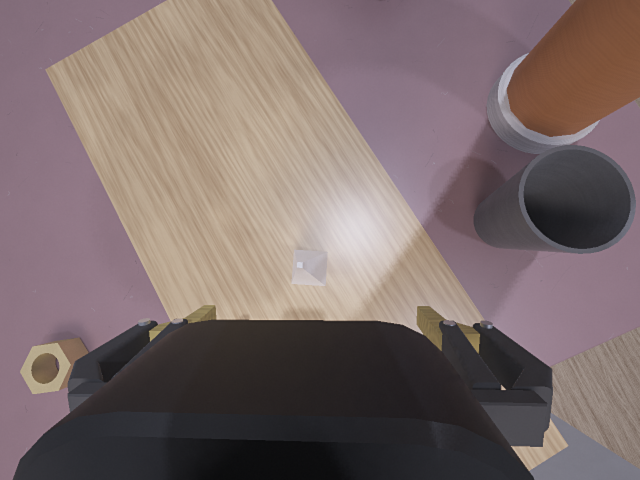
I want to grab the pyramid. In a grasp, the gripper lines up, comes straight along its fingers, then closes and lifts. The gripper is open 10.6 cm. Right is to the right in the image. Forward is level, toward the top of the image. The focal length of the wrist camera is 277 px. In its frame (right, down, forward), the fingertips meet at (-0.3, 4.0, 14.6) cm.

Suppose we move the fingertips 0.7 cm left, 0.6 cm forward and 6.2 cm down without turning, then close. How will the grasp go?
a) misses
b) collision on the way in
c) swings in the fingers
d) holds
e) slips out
a

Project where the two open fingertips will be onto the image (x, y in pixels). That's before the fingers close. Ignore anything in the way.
(241, 294) and (381, 295)

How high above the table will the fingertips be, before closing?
4.1 cm
